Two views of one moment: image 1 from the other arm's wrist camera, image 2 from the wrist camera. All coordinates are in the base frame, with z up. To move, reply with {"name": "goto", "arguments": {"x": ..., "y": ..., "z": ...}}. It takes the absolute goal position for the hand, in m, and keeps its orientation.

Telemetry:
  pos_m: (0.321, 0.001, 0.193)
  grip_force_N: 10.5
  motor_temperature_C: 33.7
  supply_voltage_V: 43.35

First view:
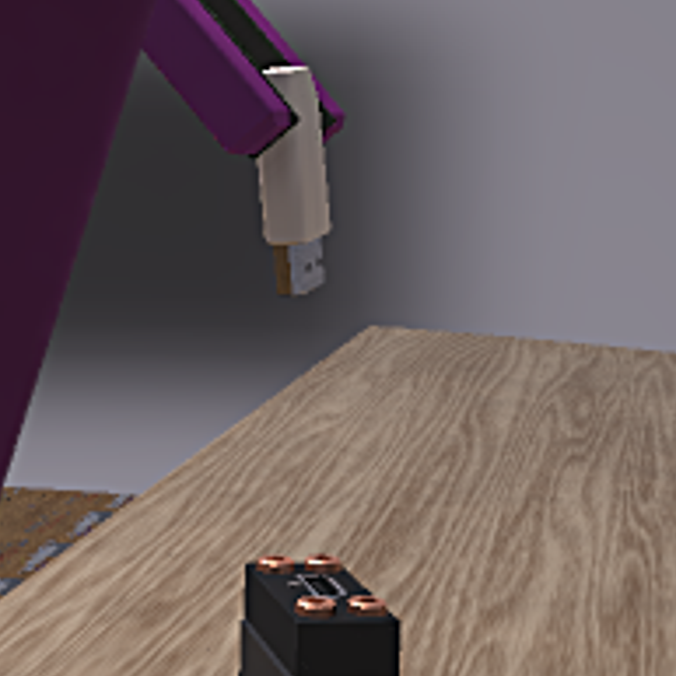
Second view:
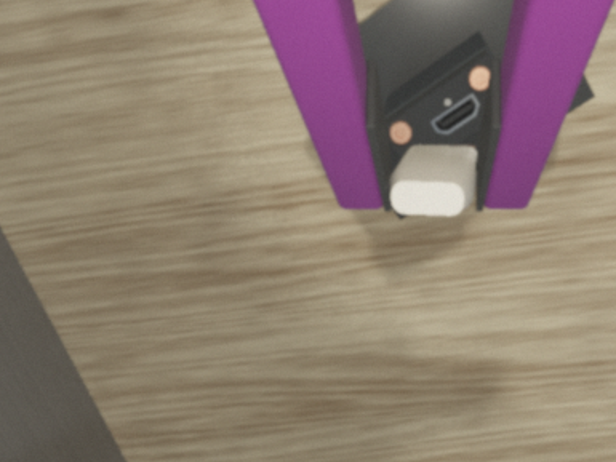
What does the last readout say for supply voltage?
43.35 V
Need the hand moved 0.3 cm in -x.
{"name": "goto", "arguments": {"x": 0.318, "y": 0.001, "z": 0.193}}
